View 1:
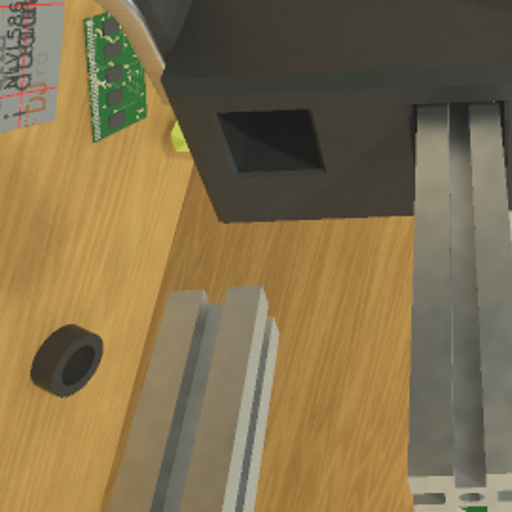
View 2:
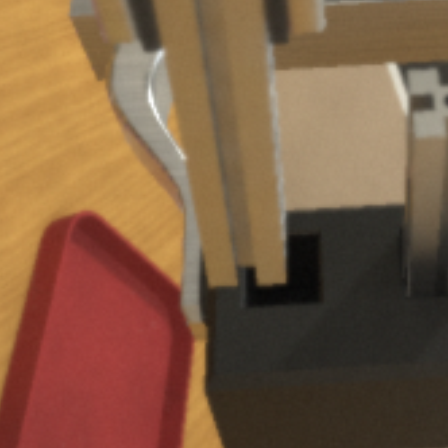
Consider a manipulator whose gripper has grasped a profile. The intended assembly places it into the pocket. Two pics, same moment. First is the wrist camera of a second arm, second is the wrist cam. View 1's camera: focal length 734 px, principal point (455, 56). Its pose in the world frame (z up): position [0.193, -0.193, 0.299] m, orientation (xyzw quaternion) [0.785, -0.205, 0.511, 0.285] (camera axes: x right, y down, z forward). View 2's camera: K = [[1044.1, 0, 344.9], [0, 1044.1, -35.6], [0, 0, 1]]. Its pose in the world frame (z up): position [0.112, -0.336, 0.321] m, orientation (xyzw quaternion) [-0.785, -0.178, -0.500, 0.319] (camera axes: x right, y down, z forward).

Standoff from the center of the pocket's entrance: 19.1 mm
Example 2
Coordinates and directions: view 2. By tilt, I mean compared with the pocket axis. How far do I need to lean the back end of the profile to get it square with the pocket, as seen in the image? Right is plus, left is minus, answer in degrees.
-2°
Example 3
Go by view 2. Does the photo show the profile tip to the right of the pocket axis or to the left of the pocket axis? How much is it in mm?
Left, 4.2 mm
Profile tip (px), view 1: (226, 313)
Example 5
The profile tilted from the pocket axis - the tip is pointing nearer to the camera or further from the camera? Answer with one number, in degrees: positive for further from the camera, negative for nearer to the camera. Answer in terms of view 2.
-1
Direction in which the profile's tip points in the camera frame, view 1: [-0.05, -0.64, 0.77]
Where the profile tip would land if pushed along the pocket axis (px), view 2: (261, 312)
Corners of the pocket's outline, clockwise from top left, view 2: (245, 236), (317, 231), (320, 300), (244, 305)
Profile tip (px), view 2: (248, 250)
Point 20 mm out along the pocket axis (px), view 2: (271, 199)
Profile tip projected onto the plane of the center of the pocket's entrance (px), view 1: (257, 181)
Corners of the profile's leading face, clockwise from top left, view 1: (169, 291), (261, 285), (279, 333), (194, 339)
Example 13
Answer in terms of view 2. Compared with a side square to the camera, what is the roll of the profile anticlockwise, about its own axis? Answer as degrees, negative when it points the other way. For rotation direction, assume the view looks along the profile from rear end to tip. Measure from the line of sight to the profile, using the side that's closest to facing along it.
-8
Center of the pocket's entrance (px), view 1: (270, 145)
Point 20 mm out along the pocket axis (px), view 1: (238, 286)
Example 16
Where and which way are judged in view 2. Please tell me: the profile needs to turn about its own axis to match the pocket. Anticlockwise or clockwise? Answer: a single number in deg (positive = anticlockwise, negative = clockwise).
0
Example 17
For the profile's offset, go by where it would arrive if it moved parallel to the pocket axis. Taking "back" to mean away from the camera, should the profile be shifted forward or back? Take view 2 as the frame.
back
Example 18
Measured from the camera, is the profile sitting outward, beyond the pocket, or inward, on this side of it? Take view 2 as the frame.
Inward
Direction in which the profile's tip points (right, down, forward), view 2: [0.00, 0.70, 0.72]
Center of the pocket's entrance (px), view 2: (282, 267)
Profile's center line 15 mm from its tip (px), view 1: (197, 452)
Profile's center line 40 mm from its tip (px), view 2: (223, 62)
